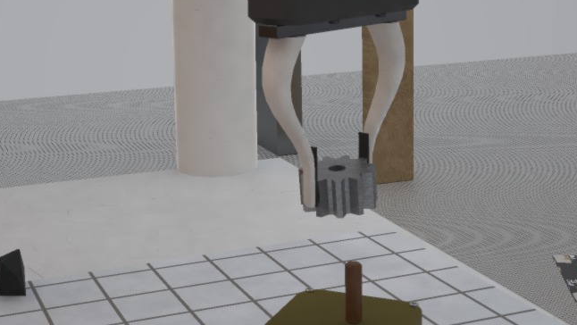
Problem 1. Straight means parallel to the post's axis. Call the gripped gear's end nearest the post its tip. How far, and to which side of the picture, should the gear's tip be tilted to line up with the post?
2.7° to the left
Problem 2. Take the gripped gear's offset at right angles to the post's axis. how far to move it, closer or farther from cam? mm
closer, 6 mm
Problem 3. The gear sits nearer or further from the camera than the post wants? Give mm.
Further, 6 mm.
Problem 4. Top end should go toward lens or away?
away
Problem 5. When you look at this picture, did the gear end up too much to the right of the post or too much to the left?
left
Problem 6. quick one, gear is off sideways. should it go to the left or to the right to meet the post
to the right
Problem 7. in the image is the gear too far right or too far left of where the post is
too far left
